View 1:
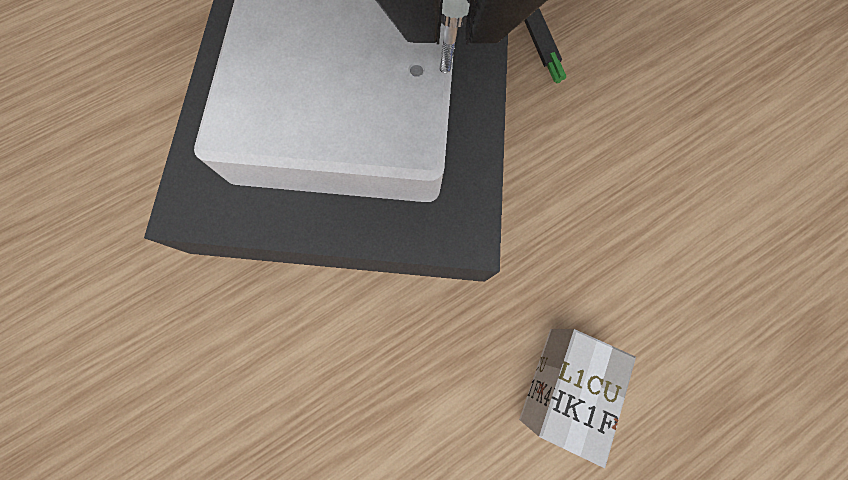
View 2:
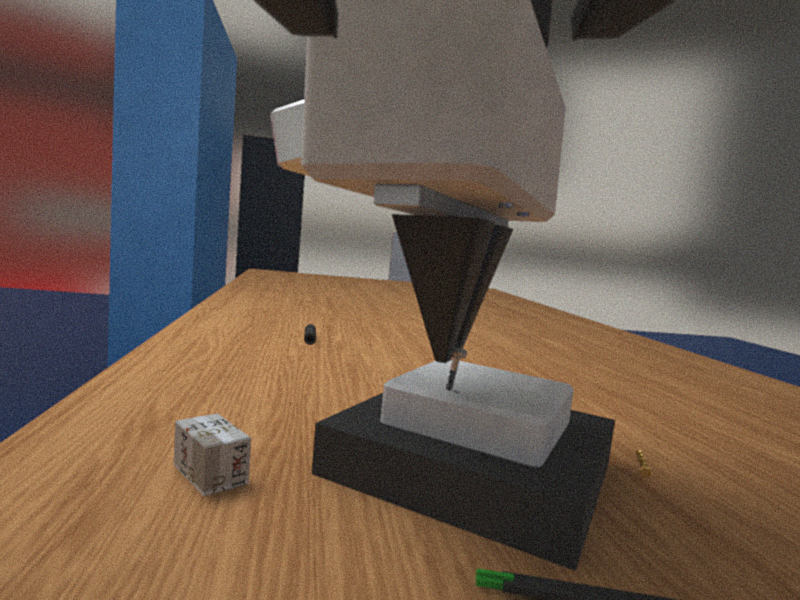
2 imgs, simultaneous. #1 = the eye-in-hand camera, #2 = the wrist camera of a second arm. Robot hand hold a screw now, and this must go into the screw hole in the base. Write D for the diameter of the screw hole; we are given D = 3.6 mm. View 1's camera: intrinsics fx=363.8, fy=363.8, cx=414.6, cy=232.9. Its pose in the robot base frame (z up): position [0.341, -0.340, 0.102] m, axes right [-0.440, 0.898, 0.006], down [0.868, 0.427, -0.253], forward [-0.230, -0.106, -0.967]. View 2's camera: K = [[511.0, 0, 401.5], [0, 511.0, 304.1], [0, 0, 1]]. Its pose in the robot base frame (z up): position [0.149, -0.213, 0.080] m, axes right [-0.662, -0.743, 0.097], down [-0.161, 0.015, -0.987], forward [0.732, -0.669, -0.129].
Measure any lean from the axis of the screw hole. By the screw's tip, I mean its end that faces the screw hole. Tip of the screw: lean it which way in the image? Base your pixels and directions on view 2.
Right
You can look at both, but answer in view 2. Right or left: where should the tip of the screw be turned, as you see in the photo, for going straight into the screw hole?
right
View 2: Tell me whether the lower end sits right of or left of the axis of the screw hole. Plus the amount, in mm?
Left, 3.6 mm
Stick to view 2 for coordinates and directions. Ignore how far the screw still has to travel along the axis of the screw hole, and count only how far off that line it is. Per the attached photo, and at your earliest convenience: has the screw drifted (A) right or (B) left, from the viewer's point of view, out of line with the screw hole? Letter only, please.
B
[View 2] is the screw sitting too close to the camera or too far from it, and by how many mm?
too close to the camera, 6.6 mm
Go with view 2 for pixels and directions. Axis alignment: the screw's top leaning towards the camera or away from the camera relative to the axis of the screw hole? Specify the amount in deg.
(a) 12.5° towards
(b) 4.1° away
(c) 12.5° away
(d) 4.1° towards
d
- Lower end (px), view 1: (445, 69)
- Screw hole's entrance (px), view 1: (416, 69)
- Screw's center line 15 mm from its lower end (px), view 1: (453, 14)
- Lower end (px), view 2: (448, 389)
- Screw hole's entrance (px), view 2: (457, 391)
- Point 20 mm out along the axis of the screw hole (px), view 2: (462, 343)
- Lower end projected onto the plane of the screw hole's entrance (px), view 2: (447, 395)
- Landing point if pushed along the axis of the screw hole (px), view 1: (444, 75)
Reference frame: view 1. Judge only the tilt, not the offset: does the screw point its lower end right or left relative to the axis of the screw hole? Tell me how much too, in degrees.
Left, 1.4°
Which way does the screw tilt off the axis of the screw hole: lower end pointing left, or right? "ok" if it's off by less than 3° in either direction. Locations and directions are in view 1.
ok
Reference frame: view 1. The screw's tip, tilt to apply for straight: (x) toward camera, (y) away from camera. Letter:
y
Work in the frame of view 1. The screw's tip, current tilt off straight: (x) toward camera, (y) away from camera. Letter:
x
